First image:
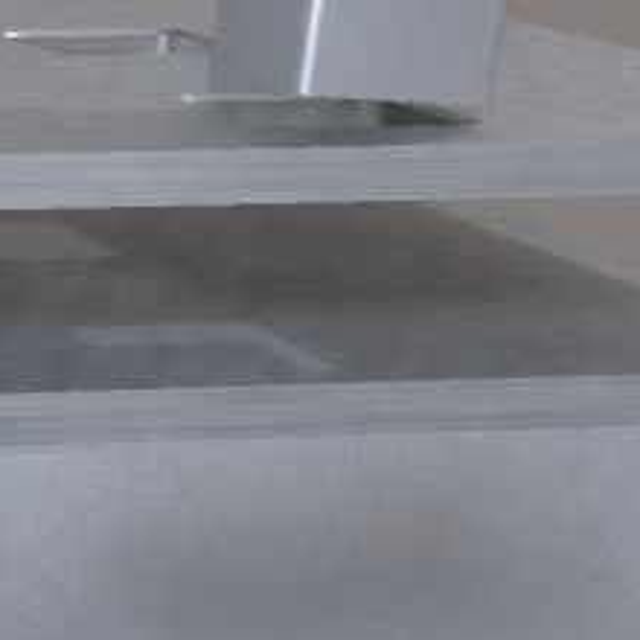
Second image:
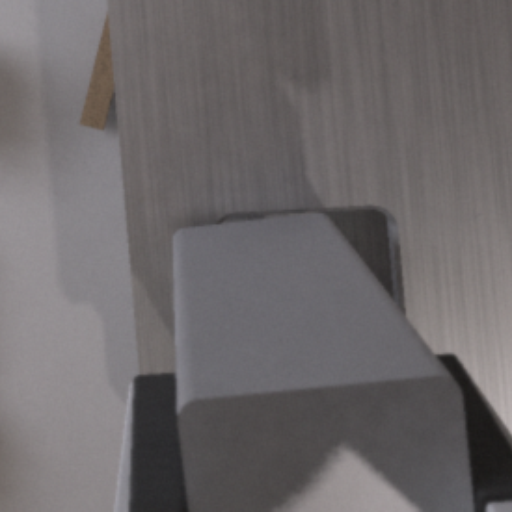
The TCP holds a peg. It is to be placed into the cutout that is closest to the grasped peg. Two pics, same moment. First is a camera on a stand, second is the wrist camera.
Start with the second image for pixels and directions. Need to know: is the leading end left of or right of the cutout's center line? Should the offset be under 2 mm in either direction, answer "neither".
left
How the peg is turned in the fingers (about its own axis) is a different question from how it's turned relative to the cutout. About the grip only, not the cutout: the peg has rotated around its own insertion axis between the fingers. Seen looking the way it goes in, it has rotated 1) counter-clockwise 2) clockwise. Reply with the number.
1
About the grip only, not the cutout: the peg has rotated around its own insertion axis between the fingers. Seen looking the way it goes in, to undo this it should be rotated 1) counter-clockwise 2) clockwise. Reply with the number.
2
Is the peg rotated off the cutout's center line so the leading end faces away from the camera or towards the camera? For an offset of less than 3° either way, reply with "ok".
towards
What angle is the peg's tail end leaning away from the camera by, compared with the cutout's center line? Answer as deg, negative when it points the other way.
5
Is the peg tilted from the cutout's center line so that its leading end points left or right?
left
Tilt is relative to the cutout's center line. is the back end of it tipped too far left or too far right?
right
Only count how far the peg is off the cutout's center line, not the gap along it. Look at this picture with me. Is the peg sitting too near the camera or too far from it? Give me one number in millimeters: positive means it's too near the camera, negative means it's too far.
+1.7 mm
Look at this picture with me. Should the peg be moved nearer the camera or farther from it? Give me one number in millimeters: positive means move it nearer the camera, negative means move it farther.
-1.7 mm
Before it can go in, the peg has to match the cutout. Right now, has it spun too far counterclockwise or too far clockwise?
counterclockwise
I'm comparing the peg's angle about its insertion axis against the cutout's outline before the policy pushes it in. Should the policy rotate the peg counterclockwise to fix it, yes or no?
No.
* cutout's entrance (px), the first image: (324, 108)
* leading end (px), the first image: (344, 98)
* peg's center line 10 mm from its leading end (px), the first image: (354, 29)
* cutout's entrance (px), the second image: (309, 299)
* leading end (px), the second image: (259, 298)
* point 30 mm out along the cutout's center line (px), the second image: (320, 352)
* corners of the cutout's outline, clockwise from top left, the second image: (215, 218), (391, 209), (406, 383), (230, 387)
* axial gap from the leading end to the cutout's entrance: 3.0 mm
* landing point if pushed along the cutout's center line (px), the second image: (259, 293)
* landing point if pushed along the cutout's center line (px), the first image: (342, 118)
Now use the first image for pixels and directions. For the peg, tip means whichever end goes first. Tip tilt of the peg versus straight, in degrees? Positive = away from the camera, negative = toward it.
-8°
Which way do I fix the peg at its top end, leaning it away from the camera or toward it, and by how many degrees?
Toward the camera, 8°
